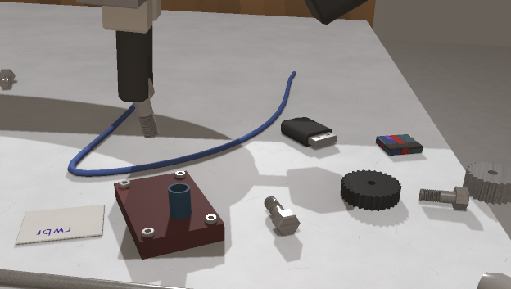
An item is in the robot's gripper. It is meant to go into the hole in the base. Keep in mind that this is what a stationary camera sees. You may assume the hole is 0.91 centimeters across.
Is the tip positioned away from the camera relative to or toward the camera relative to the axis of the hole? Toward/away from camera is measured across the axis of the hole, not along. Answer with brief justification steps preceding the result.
Tip at (151, 134), hole at (178, 187)
Gap along the axis ≈ 28.6 mm
Pushed straight in, it lands at (156, 184)
Its miss has a component of 4.8 px away from the camera
Scale that way ≈ 0.87 px/mm
Offset = 4.8 / 0.87 = 5.5 mm
Answer: away
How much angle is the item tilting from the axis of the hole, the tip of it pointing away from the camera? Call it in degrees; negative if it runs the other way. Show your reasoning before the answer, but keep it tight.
Tip at (151, 134)
10 mm back along its center line: (146, 117)
If it were straight, that would be at (150, 116)
The difference has a component of 0.6 px toward the camera
At about 0.7 px/mm, that's 0.6 / 0.7 = 0.9 mm
Its top leans asin(0.9 / 10) = 5° that way, so its tip points away from the camera
Answer: +5
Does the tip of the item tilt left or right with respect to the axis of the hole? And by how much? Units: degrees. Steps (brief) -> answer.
Tip at (151, 134)
10 mm back along its center line: (146, 117)
If it were straight, that would be at (150, 116)
The difference has a component of 3.5 px left
At about 2.1 px/mm, that's 3.5 / 2.1 = 1.7 mm
Its top leans asin(1.7 / 10) = 10° that way, so its tip points right
Answer: right, 10°
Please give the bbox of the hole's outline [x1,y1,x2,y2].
[170, 183, 187, 192]
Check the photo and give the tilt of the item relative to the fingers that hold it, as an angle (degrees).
16°
